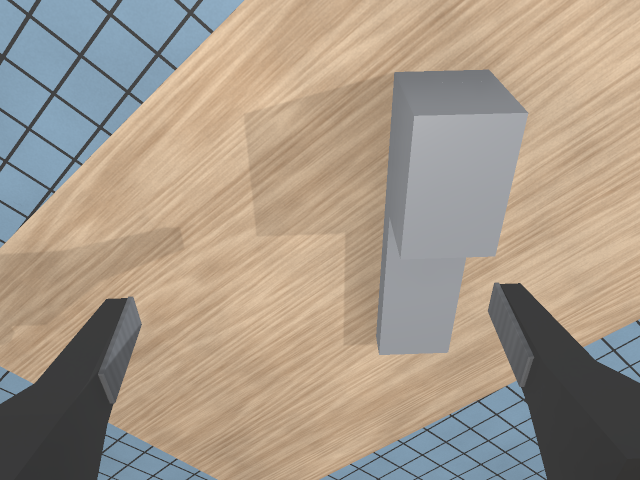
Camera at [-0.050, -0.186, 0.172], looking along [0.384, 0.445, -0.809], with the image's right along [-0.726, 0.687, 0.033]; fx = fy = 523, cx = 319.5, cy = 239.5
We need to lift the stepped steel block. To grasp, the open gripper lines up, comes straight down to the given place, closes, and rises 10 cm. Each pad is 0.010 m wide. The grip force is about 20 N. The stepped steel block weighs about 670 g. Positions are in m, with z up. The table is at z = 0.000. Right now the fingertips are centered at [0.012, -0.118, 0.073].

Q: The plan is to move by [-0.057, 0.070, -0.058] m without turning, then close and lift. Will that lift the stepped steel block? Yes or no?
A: No
